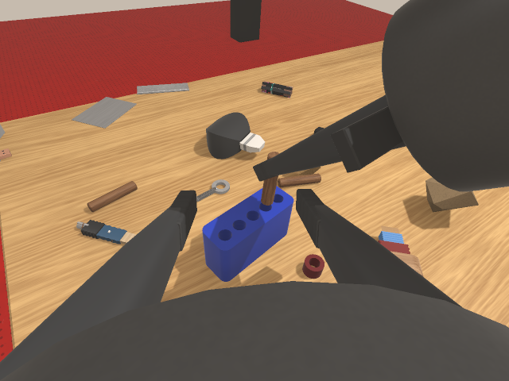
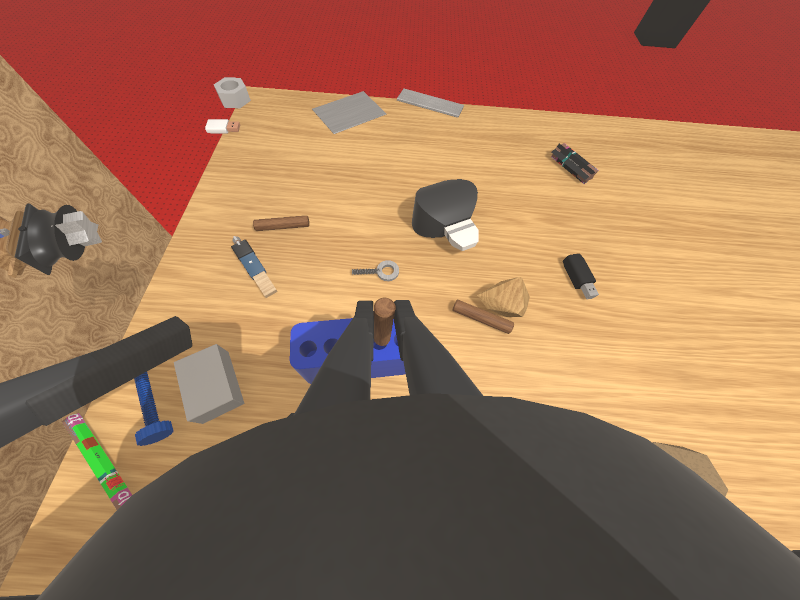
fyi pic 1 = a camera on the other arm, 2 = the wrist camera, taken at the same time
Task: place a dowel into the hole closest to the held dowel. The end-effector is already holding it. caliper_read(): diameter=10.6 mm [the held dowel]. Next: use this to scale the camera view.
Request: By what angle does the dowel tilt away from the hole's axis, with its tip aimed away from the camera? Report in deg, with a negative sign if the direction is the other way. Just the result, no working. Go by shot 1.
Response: 0.8

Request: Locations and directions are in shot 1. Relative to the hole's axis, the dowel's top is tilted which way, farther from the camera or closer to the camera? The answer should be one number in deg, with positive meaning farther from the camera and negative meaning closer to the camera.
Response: -0.8

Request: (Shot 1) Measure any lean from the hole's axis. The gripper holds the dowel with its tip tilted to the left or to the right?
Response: The tip is tilted to the left.

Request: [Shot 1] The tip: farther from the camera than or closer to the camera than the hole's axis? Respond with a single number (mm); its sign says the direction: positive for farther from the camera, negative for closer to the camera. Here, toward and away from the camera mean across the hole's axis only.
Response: 2
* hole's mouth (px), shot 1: (265, 206)
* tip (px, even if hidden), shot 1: (267, 201)
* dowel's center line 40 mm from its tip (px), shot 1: (273, 165)
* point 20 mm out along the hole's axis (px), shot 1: (267, 189)
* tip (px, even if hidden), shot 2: (382, 338)
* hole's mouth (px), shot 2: (379, 341)
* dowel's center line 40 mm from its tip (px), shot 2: (384, 313)
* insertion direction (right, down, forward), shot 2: [-0.04, 0.45, 0.89]
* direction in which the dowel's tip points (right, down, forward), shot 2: [-0.06, 0.42, 0.91]
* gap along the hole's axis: 5 mm
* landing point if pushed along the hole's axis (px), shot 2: (381, 340)
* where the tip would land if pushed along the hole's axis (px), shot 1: (266, 205)

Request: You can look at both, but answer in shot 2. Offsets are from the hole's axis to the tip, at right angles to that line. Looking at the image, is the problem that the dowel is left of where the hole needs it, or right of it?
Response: It's right of it.

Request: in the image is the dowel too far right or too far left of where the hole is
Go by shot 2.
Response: too far right

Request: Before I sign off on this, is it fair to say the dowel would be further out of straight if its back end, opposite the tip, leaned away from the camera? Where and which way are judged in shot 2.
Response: No

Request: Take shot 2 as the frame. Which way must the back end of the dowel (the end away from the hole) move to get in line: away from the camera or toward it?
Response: Away from the camera
